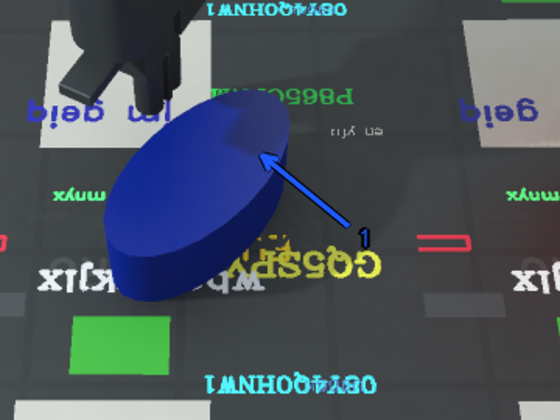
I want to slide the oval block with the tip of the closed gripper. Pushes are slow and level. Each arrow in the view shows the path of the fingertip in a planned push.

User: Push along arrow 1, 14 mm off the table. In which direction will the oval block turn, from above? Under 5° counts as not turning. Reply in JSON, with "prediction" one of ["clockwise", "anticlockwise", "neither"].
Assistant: {"prediction": "anticlockwise"}

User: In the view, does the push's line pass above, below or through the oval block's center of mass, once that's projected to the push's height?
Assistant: Above it

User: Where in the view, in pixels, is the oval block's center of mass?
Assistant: (199, 194)

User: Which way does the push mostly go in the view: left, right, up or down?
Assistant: left

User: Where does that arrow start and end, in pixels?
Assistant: From (347, 225) to (262, 155)
